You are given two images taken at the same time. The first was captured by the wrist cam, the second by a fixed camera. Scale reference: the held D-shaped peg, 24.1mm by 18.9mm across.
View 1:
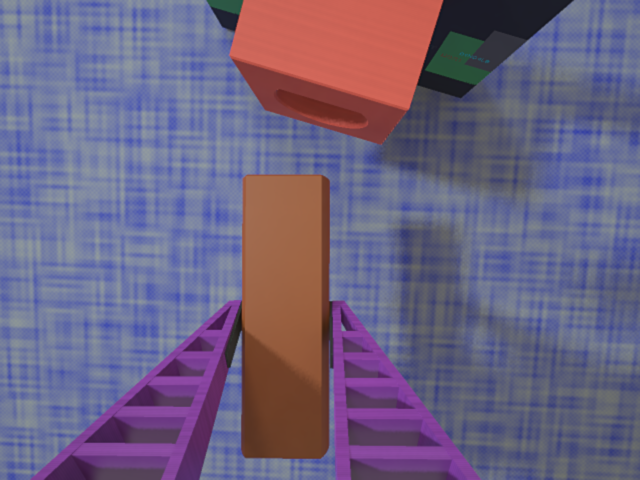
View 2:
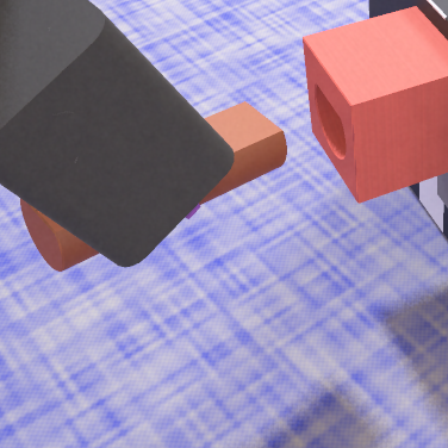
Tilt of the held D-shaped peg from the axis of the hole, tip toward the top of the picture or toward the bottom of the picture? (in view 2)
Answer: Up

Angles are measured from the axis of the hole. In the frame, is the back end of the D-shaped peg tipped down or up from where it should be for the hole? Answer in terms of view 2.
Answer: down

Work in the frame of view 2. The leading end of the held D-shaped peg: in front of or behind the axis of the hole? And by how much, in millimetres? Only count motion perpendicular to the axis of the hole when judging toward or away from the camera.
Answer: Behind, 3.1 mm

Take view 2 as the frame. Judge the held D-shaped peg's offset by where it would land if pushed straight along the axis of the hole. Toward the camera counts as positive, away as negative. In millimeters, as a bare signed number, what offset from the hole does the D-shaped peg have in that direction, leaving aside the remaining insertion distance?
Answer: -3.1

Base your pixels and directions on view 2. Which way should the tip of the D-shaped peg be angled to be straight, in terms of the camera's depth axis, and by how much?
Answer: Toward the camera, 17°
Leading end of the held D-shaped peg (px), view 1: [286, 179]
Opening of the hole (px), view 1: [321, 110]
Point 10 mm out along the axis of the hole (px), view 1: [310, 146]
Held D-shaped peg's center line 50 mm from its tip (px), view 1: [286, 359]
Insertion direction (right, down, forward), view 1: [0.29, -0.95, -0.09]
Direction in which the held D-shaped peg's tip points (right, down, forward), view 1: [0.00, -1.00, 0.02]
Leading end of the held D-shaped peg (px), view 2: [265, 132]
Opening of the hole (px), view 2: [329, 120]
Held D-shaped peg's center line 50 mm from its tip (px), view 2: [120, 196]
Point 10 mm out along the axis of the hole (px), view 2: [300, 129]
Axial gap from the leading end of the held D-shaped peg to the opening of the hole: 20.6 mm
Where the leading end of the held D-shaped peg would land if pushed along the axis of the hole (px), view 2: [325, 113]
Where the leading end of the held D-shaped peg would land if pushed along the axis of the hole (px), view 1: [307, 106]

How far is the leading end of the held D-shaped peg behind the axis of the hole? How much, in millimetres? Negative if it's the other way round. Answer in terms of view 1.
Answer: 0.7

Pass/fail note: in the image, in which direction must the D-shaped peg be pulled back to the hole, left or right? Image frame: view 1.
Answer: Right
